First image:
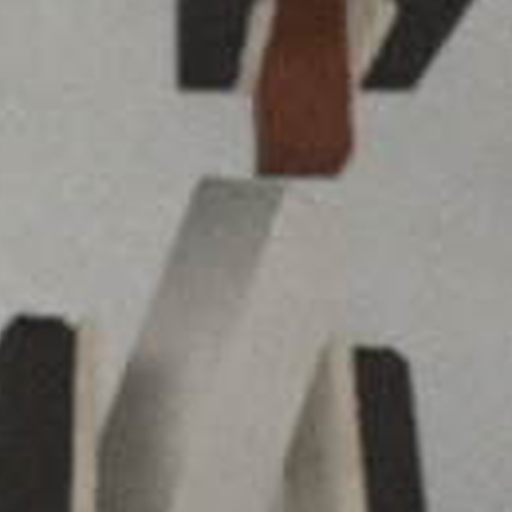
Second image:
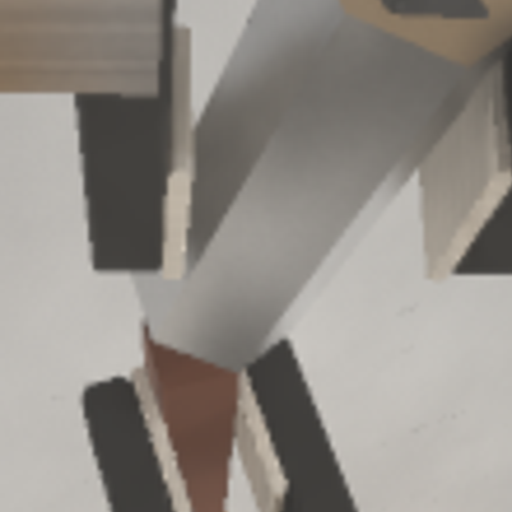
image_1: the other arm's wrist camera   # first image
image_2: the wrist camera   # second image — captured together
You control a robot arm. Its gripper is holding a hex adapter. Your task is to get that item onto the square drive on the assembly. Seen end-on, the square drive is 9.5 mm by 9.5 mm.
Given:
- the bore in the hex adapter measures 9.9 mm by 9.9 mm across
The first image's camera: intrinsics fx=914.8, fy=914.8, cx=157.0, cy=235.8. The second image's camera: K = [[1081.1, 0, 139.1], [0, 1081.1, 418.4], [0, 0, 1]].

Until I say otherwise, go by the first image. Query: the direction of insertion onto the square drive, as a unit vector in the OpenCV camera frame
[0.00, -0.96, 0.29]

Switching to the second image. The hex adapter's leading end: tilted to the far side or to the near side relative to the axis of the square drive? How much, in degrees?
8° to the near side

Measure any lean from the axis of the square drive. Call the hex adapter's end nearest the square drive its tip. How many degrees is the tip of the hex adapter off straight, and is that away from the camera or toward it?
8°, toward the camera

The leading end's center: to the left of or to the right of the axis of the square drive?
right

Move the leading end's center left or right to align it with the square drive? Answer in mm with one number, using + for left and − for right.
2.0

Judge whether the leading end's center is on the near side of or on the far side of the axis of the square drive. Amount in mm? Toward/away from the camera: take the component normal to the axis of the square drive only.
3.3 mm to the far side

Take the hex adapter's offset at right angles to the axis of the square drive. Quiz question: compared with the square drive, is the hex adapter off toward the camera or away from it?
Away from it

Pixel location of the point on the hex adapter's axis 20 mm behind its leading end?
(285, 179)

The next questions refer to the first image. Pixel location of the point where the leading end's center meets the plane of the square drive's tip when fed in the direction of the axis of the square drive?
(272, 171)

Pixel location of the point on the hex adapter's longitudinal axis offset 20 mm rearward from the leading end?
(211, 389)

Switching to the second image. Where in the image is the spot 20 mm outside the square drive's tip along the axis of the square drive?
(192, 250)

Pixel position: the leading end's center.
(210, 297)

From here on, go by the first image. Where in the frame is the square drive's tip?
(302, 163)

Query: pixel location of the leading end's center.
(274, 214)

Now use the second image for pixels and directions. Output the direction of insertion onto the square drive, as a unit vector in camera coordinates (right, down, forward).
[0.04, 0.39, 0.92]

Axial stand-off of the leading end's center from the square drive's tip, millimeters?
5.0 mm

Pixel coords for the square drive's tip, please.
(190, 344)

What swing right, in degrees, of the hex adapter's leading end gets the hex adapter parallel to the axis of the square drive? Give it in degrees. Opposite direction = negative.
19

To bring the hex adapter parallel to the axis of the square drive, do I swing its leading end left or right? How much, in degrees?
19° right

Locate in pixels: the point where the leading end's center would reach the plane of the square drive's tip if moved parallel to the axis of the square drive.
(209, 319)

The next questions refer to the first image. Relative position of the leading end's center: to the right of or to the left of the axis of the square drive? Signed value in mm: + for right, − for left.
-3.3

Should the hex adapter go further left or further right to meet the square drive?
right
